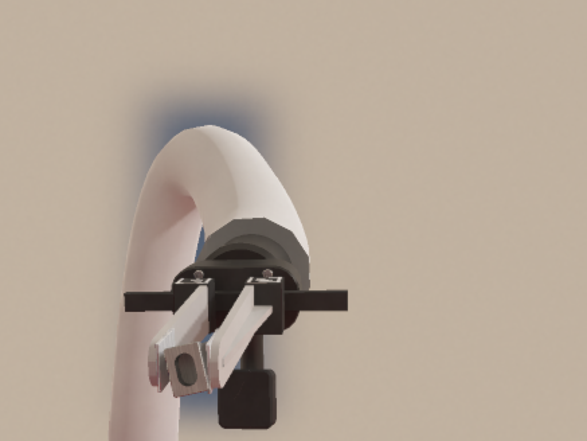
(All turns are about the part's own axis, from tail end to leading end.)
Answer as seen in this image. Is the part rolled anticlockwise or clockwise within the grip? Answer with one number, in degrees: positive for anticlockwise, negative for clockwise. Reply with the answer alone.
13
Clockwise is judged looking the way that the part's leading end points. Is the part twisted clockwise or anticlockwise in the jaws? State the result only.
clockwise
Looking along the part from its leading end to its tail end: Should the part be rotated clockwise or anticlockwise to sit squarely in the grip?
clockwise
